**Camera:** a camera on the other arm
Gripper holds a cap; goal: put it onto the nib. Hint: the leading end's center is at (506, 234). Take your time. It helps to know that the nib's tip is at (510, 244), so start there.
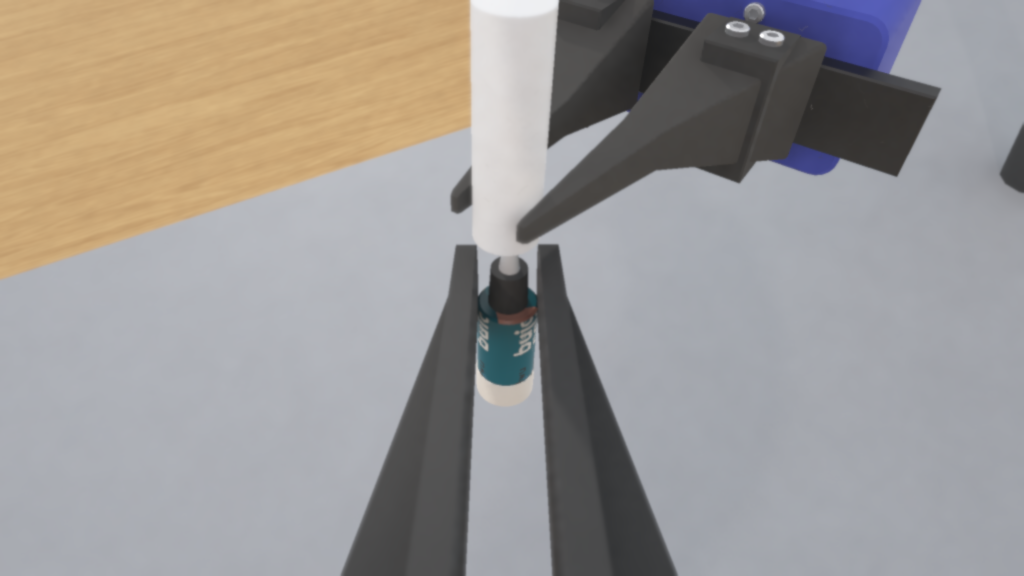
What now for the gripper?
Shift the cap 0.0009 m to the right and 0.0041 m further from the camera. Then push it straight on.
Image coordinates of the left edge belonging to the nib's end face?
(503, 243)
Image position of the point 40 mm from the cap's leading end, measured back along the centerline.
(512, 47)
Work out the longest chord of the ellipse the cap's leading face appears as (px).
67 px
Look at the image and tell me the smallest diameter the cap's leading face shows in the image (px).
43 px
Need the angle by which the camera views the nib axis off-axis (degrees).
50°
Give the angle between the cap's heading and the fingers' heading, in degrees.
90°
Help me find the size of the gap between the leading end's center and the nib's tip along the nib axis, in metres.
0.0059 m
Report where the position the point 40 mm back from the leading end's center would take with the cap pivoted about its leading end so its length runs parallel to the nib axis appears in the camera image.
(512, 47)
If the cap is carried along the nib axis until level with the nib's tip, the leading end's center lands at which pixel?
(505, 256)
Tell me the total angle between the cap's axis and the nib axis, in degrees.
0°
